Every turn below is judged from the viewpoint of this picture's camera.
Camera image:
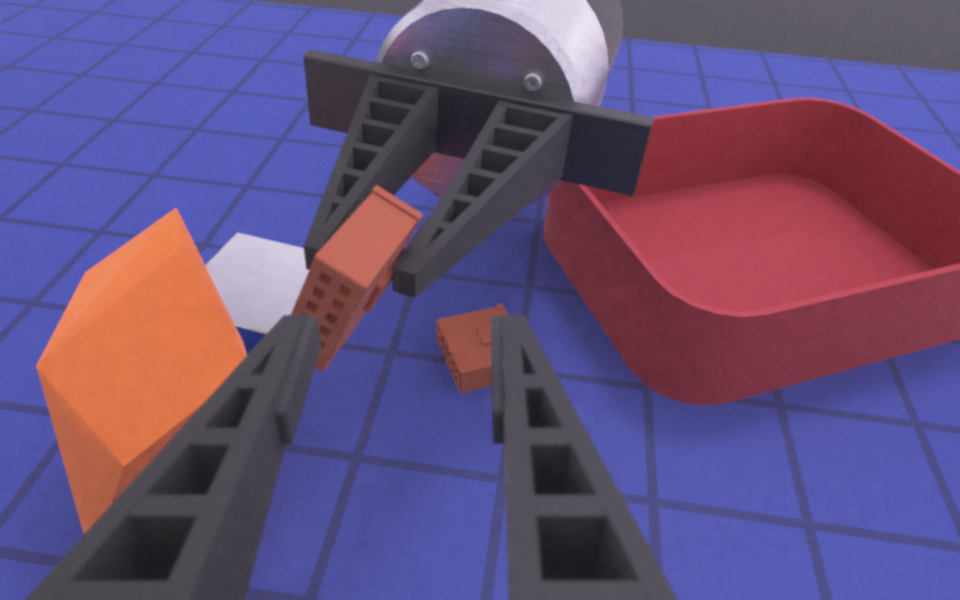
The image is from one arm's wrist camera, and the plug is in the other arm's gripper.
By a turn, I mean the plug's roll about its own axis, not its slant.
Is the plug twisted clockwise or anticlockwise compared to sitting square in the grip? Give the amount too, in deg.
clockwise, 22 degrees
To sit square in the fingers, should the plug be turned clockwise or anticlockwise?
anticlockwise
